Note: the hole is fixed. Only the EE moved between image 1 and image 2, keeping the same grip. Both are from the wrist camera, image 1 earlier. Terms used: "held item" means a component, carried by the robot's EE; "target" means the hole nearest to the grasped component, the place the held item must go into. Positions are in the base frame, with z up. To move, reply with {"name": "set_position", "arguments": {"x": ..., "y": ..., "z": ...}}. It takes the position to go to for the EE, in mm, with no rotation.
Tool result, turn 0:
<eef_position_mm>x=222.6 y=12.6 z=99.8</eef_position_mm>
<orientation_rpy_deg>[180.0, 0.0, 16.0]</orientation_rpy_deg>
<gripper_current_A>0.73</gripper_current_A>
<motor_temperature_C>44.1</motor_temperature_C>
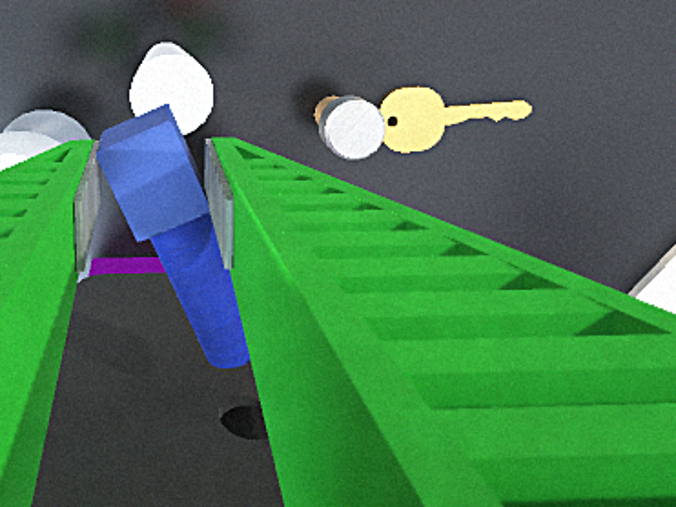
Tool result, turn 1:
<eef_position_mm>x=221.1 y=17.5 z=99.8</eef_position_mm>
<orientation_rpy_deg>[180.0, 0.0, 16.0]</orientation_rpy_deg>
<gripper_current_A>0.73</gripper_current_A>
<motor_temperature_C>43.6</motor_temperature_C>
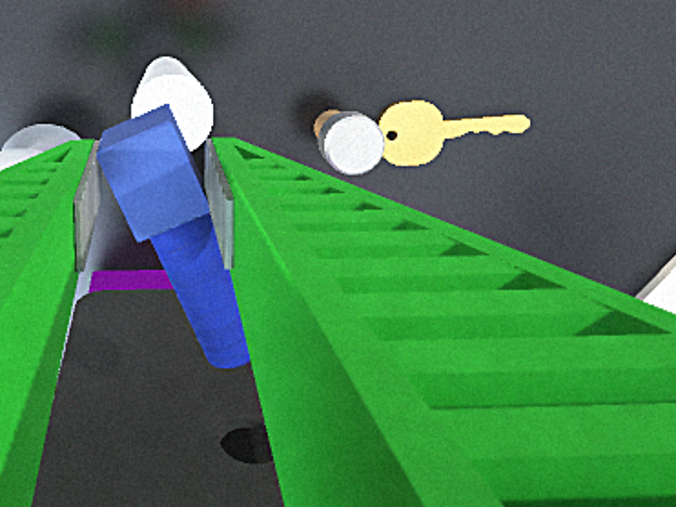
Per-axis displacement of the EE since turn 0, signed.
x=-1.5 y=4.9 z=0.0
